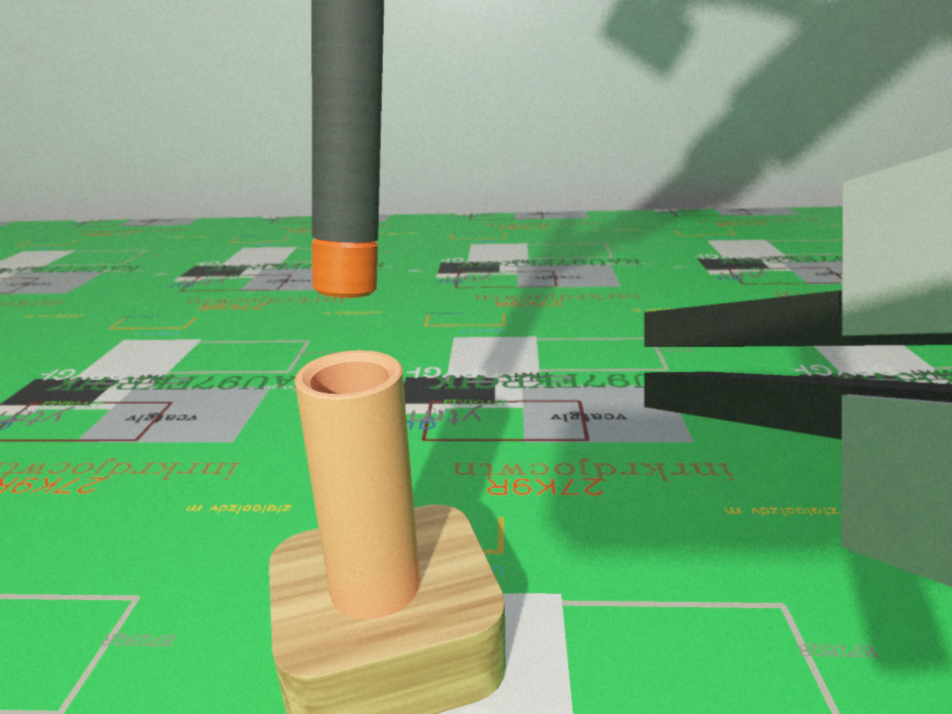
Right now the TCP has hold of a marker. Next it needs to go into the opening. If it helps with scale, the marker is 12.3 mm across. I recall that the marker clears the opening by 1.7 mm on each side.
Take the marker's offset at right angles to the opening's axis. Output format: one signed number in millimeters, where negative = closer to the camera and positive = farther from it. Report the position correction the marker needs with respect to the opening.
-2
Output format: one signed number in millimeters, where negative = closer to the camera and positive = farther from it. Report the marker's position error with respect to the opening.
2
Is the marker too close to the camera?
No.
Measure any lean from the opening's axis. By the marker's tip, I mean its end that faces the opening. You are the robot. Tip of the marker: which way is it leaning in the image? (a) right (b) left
b
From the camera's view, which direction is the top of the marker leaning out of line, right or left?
Right
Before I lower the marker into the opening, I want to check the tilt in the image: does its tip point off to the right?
No
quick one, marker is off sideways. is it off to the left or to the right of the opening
to the right
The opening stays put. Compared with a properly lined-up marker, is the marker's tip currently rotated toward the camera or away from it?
The tip is rotated 7° toward the camera.
